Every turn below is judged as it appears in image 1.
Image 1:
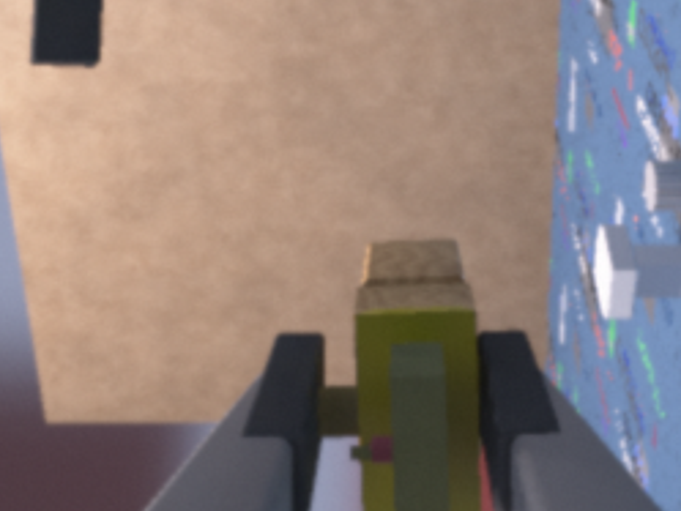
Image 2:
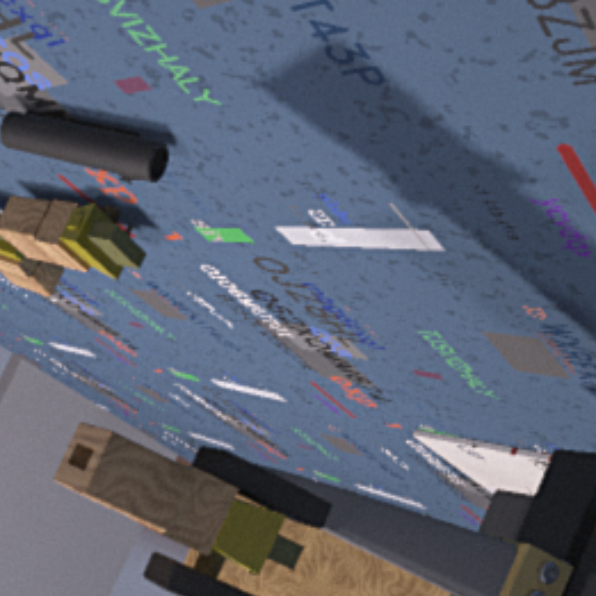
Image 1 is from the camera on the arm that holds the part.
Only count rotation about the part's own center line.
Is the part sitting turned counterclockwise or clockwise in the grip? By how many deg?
Counterclockwise, 2 degrees

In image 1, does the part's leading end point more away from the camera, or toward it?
Away
